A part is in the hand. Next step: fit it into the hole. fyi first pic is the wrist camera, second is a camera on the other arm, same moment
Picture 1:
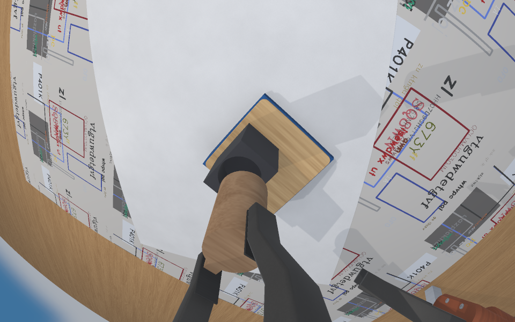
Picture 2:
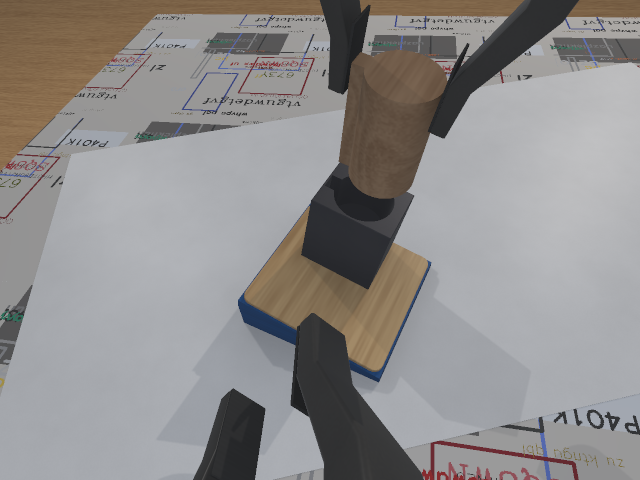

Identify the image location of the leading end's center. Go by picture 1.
(243, 192)
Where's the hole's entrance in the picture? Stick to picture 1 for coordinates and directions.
(239, 177)
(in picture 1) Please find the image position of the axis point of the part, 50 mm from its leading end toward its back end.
(235, 237)
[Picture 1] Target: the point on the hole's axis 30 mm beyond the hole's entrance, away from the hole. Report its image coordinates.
(233, 194)
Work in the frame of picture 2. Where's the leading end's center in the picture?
(381, 172)
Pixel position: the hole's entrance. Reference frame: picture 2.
(364, 197)
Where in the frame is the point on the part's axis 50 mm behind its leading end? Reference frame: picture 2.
(399, 98)
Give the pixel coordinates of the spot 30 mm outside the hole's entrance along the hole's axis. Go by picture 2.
(376, 161)
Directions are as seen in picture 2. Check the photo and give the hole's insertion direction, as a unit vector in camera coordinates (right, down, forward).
[-0.14, 0.59, 0.80]
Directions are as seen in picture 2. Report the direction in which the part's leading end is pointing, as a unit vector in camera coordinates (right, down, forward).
[-0.06, 0.55, 0.84]
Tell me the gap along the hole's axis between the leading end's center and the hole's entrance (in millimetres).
28.1 mm
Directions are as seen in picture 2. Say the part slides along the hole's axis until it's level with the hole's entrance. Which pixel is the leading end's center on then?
(369, 206)
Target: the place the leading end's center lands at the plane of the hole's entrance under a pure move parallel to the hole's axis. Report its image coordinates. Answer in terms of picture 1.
(247, 176)
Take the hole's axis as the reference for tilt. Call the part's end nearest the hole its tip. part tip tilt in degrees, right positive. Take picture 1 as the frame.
-3
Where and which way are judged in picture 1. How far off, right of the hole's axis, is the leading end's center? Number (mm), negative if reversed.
6.4
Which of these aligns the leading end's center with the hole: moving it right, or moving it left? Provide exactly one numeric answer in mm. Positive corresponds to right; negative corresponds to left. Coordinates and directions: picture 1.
-6.4
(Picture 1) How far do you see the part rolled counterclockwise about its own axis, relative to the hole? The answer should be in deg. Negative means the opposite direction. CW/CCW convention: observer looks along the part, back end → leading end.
0
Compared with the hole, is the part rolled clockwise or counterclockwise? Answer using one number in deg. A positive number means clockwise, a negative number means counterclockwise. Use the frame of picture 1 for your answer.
0
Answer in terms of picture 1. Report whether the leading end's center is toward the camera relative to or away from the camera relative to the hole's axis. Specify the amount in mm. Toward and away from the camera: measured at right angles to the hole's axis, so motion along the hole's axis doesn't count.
toward, 3.1 mm
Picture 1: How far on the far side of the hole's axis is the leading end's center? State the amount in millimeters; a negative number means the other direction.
-3.1
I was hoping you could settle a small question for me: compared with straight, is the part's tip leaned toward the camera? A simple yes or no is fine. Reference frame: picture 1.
Yes
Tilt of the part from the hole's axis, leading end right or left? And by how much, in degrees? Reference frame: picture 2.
right, 4°
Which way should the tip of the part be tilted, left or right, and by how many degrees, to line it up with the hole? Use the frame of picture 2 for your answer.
Left, 4 degrees
